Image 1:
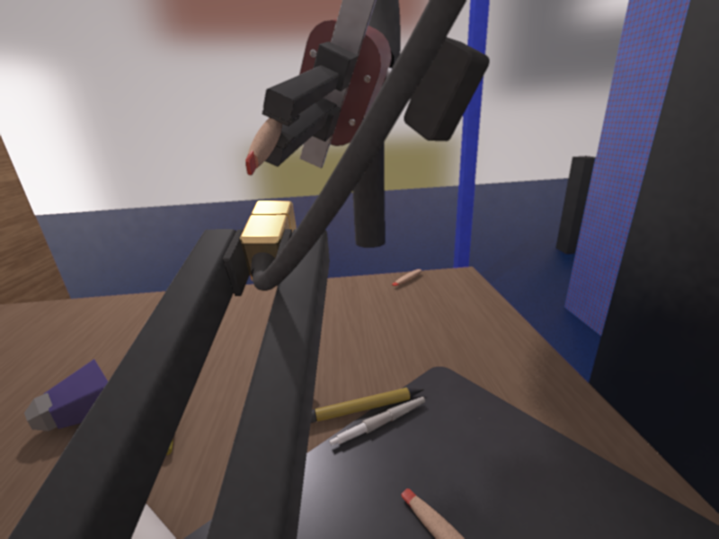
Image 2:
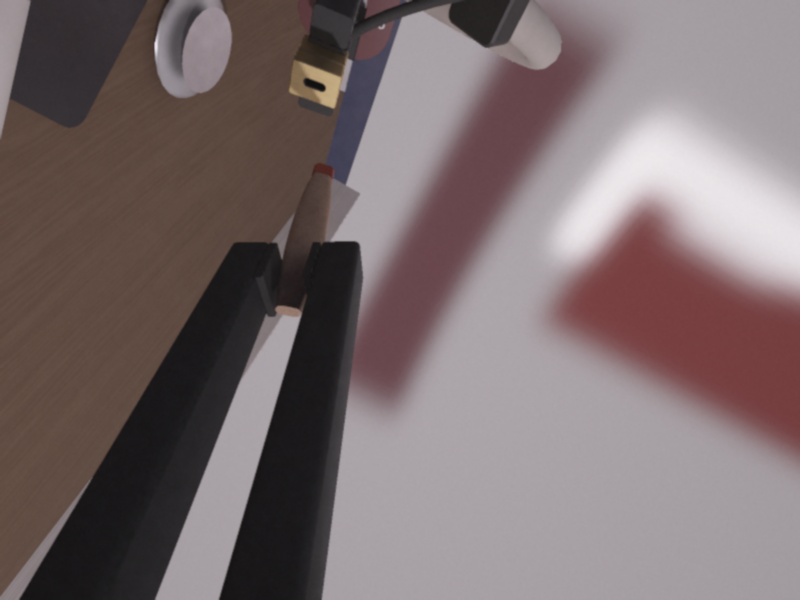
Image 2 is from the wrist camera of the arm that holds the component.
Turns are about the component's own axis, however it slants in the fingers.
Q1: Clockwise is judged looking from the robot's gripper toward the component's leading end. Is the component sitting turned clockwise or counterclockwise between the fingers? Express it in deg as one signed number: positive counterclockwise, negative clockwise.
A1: -18.6

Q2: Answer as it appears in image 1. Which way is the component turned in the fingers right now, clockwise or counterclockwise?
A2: Counterclockwise

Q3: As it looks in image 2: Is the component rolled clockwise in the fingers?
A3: Yes
